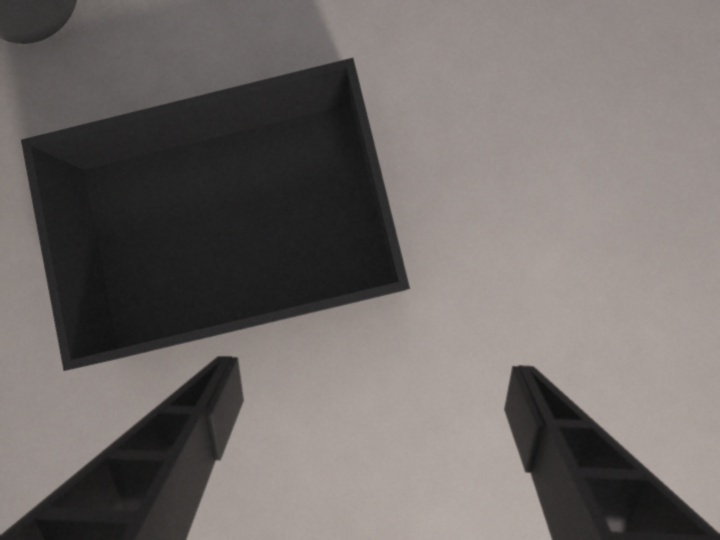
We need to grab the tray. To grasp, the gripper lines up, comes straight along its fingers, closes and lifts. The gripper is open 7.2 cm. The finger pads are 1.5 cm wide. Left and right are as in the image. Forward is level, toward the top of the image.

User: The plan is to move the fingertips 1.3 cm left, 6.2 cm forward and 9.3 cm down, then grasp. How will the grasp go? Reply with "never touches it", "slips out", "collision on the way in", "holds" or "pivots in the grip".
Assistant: holds
